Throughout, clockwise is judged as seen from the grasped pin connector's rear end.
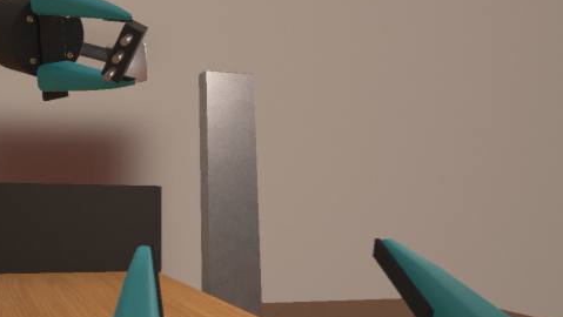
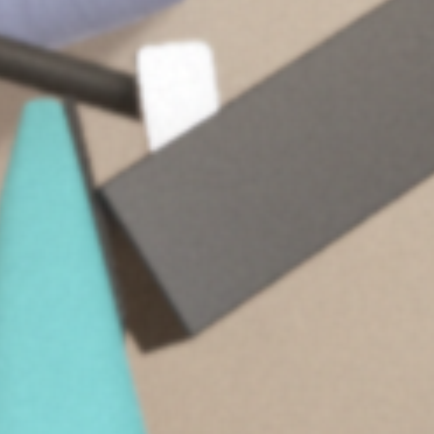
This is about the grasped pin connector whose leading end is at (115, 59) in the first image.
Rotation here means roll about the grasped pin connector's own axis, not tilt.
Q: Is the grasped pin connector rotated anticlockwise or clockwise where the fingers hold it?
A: anticlockwise
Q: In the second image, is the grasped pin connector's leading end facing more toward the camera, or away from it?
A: away
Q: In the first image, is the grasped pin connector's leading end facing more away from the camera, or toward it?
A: toward
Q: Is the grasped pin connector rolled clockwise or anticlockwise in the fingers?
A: anticlockwise
